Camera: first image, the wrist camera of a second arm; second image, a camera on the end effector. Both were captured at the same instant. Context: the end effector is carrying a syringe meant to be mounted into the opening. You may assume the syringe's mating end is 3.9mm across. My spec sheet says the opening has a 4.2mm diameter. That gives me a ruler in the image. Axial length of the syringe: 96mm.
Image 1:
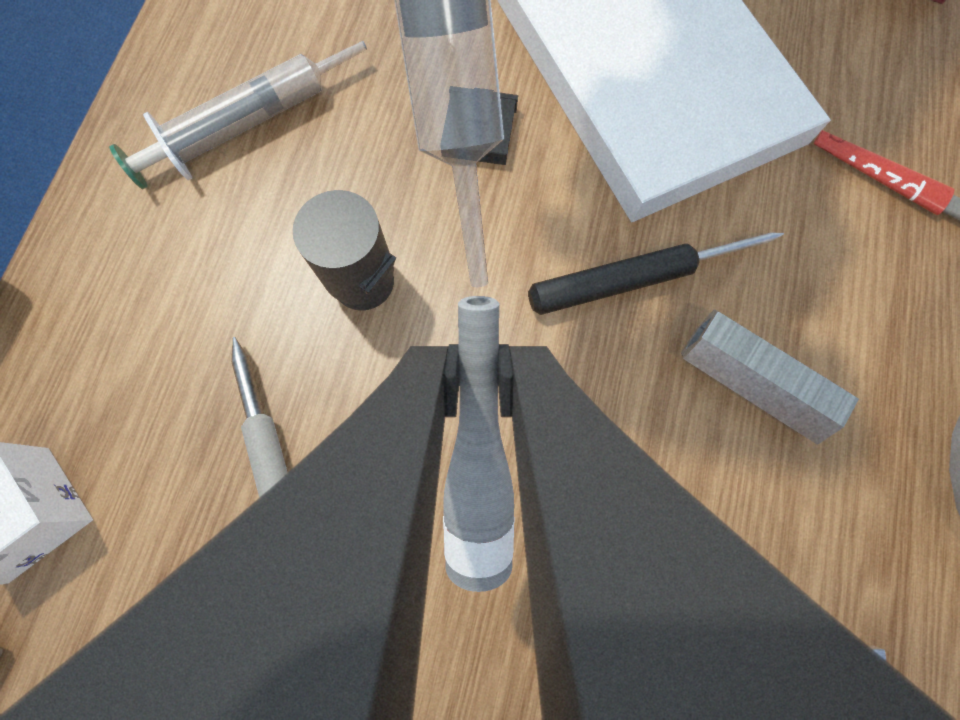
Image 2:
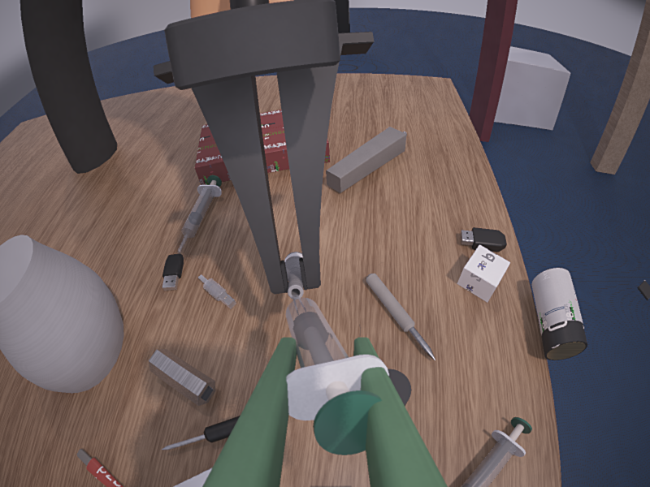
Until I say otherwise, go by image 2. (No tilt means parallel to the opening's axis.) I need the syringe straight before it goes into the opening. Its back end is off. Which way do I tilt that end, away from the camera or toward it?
Away from the camera.
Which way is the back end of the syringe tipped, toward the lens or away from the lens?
Toward the lens
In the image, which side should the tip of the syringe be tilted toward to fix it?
Right
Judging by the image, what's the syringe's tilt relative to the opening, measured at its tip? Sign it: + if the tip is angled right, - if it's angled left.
-7°
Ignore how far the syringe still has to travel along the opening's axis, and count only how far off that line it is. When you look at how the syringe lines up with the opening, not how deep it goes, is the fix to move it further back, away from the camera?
No
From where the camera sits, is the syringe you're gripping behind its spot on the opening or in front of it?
Behind
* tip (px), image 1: (479, 284)
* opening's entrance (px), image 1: (478, 301)
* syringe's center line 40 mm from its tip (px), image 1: (444, 16)
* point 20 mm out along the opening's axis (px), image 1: (478, 180)
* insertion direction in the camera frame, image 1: [0.00, 0.91, 0.41]
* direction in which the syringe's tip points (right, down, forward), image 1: [0.12, 0.89, 0.43]
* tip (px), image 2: (295, 297)
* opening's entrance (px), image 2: (295, 292)
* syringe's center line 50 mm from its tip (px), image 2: (314, 340)
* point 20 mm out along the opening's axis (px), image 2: (295, 307)
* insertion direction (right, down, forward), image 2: [-0.08, -0.17, 0.98]
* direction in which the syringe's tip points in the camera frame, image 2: [-0.20, -0.13, 0.97]
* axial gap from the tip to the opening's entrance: 2.6 mm
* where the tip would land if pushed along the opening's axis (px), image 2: (295, 295)
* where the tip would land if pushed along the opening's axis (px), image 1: (479, 298)
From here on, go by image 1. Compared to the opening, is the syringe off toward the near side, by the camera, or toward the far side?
Toward the far side, 1.6 mm.
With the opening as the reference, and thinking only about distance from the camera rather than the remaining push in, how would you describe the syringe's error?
Further from the camera than the target
